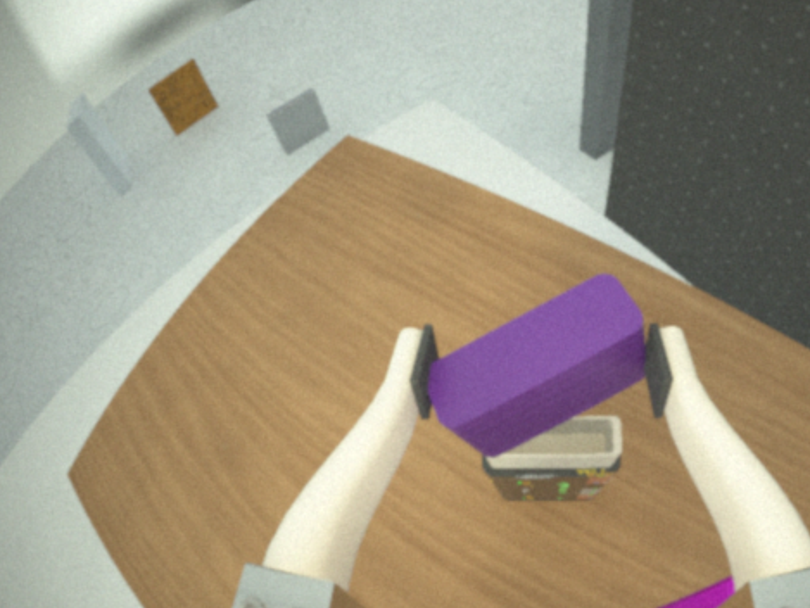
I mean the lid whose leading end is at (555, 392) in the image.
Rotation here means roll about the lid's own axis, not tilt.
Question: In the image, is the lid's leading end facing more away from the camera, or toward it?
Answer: Away
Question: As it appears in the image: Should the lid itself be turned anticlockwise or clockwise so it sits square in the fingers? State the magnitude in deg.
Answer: 24° clockwise
